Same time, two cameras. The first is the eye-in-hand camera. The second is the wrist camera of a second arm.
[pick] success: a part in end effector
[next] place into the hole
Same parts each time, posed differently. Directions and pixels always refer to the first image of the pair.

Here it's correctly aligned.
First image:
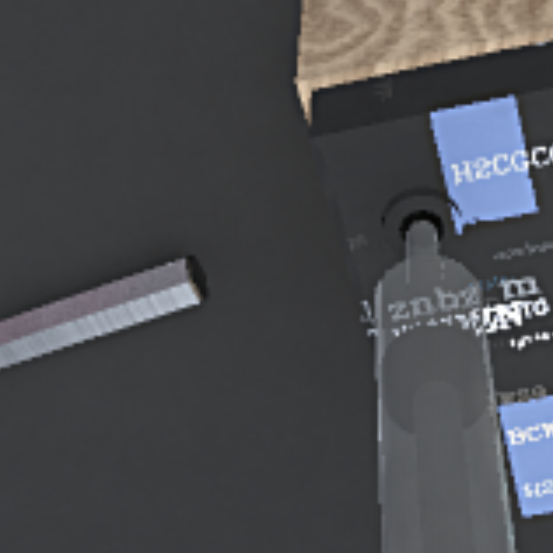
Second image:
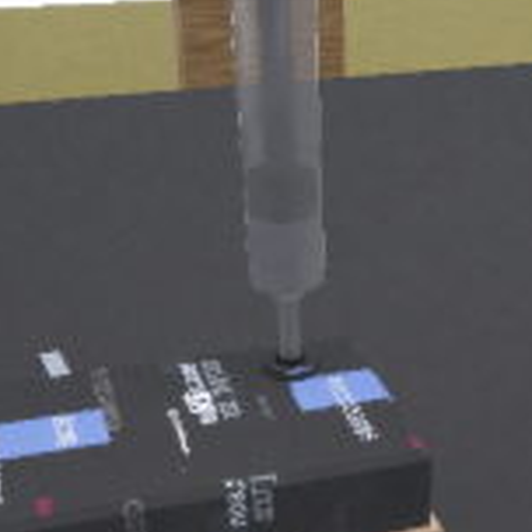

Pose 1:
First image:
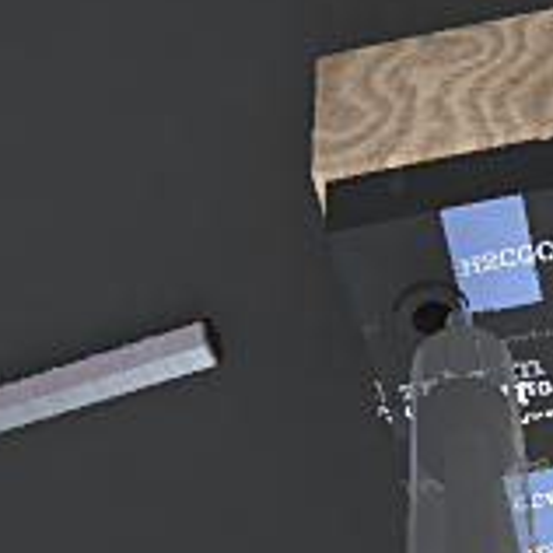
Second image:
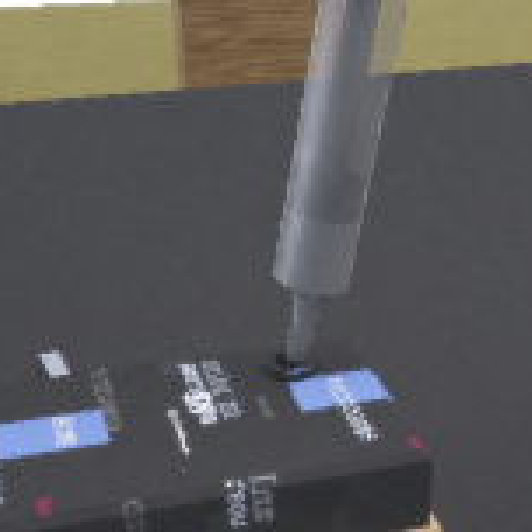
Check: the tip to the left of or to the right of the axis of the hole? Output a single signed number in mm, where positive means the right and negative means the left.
3.5

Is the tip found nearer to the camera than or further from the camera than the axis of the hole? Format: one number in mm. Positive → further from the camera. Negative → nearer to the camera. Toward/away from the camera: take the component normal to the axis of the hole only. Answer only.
-0.5

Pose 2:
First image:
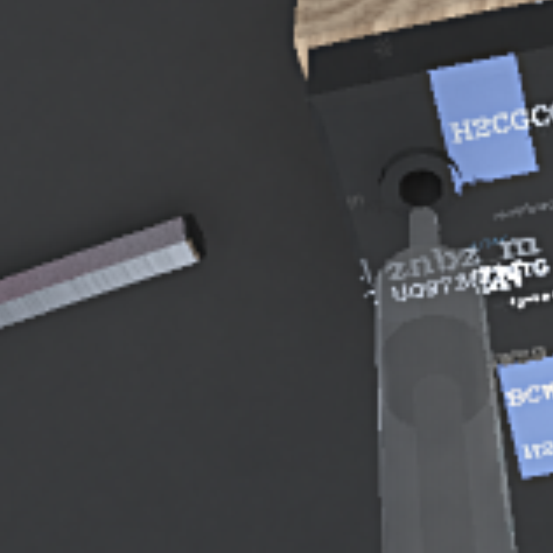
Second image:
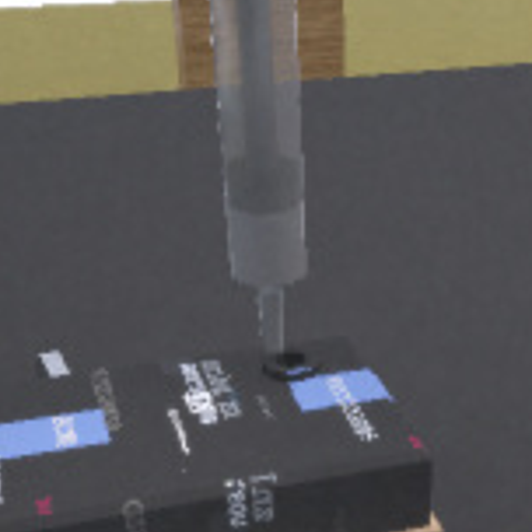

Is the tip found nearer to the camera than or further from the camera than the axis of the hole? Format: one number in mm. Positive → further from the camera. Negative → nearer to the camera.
3.0

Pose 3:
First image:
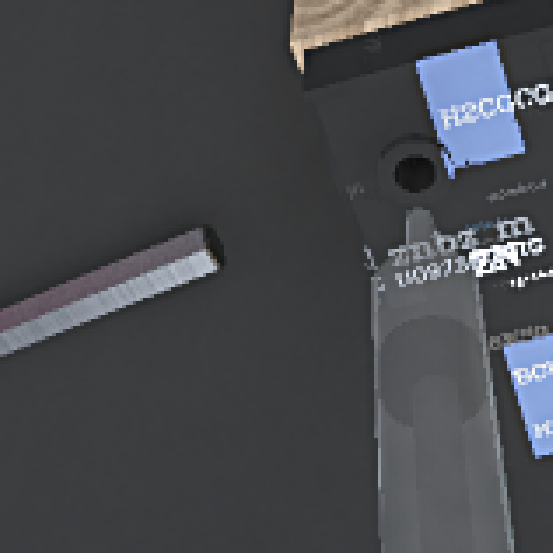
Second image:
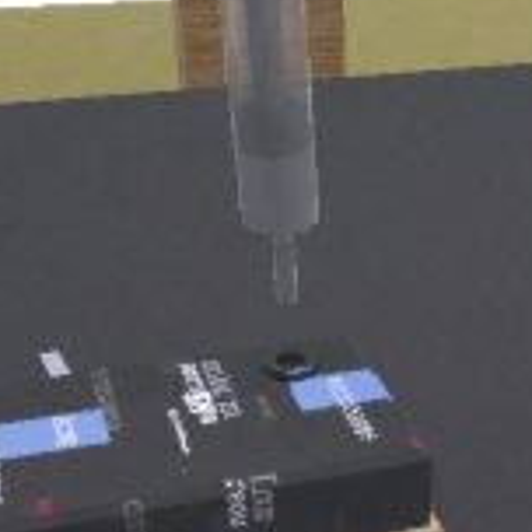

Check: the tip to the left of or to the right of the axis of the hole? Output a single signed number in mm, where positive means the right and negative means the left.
0.0

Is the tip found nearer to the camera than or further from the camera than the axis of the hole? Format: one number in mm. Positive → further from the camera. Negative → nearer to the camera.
0.1
